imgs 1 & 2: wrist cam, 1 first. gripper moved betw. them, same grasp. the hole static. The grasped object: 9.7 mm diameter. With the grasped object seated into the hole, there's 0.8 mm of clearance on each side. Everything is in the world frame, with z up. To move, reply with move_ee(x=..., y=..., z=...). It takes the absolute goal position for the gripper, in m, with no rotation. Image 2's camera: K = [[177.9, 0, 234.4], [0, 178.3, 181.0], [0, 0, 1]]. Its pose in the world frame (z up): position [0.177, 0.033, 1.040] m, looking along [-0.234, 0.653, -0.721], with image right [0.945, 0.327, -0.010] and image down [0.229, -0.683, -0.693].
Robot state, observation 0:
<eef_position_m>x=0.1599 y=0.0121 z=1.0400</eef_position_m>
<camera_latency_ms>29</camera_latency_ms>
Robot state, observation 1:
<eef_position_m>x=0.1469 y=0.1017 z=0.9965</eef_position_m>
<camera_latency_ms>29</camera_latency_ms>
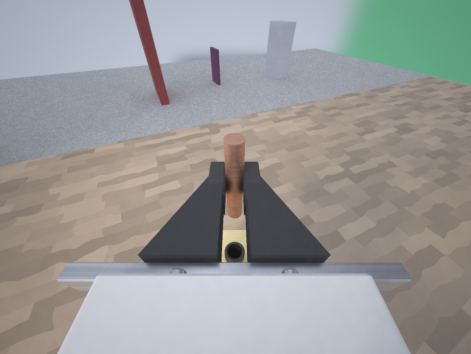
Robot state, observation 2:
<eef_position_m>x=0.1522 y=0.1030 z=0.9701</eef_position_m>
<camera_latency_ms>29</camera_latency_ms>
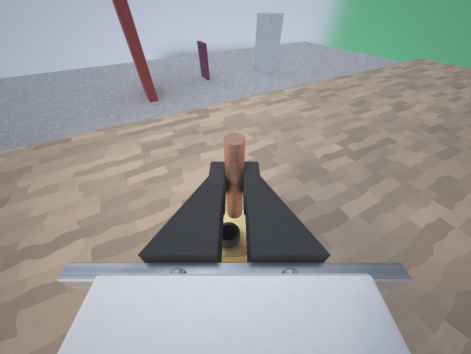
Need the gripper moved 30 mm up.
move_ee(x=0.1522, y=0.1030, z=1.0001)
